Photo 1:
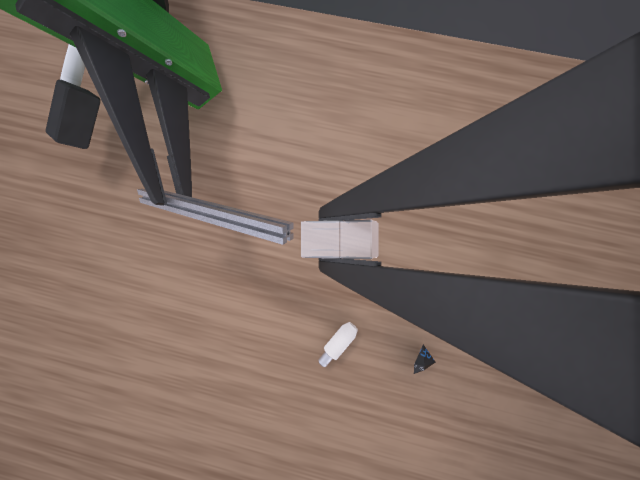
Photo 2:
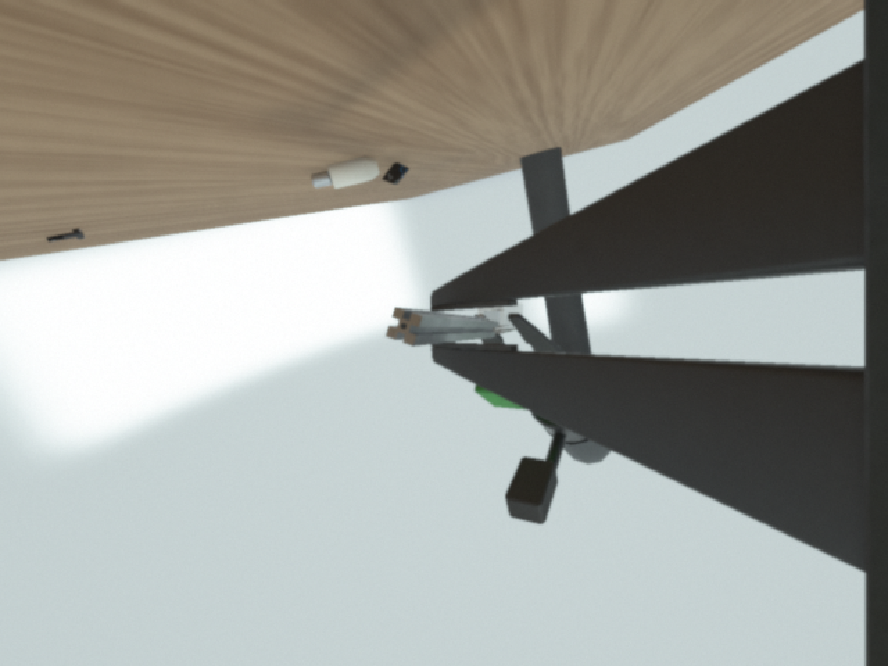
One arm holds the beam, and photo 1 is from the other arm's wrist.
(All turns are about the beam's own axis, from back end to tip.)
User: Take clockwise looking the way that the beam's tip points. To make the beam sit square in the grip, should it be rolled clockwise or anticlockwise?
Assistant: Anticlockwise

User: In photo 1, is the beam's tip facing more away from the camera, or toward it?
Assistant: Toward

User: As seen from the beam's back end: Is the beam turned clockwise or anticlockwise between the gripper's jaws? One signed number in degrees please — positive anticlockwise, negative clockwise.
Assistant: -19.8

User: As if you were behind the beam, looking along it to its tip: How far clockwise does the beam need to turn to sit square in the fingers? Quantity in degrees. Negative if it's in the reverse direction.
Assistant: -19.8

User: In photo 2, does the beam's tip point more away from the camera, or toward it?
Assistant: Away

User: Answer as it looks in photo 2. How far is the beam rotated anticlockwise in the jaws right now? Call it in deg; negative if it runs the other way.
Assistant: -19.8
